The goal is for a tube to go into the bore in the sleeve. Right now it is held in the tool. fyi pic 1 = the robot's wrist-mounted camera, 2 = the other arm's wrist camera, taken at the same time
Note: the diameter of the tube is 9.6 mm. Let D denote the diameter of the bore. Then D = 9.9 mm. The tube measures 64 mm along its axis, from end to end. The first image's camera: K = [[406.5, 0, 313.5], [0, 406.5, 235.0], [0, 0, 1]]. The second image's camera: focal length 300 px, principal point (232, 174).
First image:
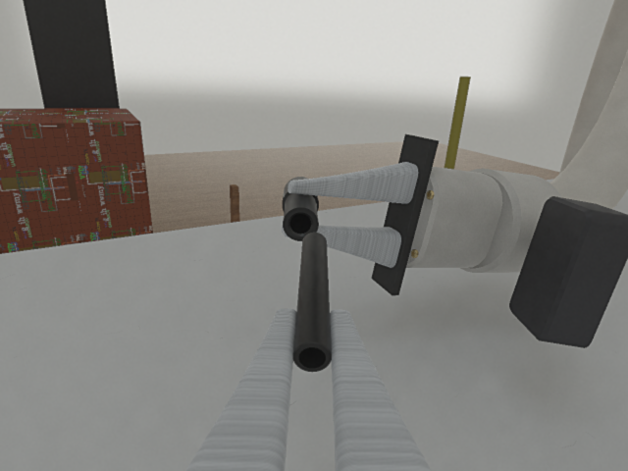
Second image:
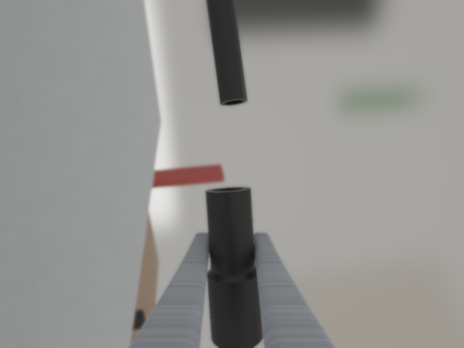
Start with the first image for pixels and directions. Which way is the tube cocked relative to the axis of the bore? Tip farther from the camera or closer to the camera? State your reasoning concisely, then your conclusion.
Tip at (314, 243)
50 mm back along its center line: (313, 322)
If it were straight, that would be at (321, 312)
The difference has a component of 9.7 px farther from the camera
At about 3.11 px/mm, that's 9.7 / 3.11 = 3.1 mm
Its rear end leans asin(3.1 / 50) = 4° that way, so its tip points closer to the camera
=> closer

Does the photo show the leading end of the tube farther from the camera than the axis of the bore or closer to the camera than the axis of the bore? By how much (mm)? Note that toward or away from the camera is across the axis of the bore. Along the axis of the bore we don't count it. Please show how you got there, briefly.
The first image: tip at (314, 243), bore at (300, 224)
The second image: tip at (233, 102), bore at (228, 189)
Let g be the gap along the axis, d the offset away from the first image's camera, and s the offset to the right in the first image
s ≈ 5.5 mm
In the first image it looks 7.4 mm out along the axis: 0.34 g + 0.94 d - 0.04 s = 7.4
In the second image it looks 29.5 mm out along the axis: 0.99 g - 0.02 d - 0.1 s = 29.5
Solving: g = 30.3 mm, d = -2.9 mm
=> 2.9 mm closer

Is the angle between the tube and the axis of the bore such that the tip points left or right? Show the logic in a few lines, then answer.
Tip at (314, 243)
50 mm back along its center line: (313, 322)
If it were straight, that would be at (321, 312)
The difference has a component of 8.4 px left
At about 3.63 px/mm, that's 8.4 / 3.63 = 2.3 mm
Its rear end leans asin(2.3 / 50) = 3° that way, so its tip points right
=> right

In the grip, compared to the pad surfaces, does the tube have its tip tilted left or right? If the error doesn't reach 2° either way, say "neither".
neither
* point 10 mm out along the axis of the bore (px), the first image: (300, 232)
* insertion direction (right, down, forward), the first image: [-0.03, -0.36, 0.93]
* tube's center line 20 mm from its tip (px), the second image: (226, 44)
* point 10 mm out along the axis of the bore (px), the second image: (226, 161)
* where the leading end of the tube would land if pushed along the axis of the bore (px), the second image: (239, 190)
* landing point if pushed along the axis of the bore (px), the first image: (312, 218)

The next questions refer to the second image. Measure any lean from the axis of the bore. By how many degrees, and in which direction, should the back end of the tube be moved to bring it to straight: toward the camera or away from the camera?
2°, toward the camera

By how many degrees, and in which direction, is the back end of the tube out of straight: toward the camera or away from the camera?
2°, away from the camera
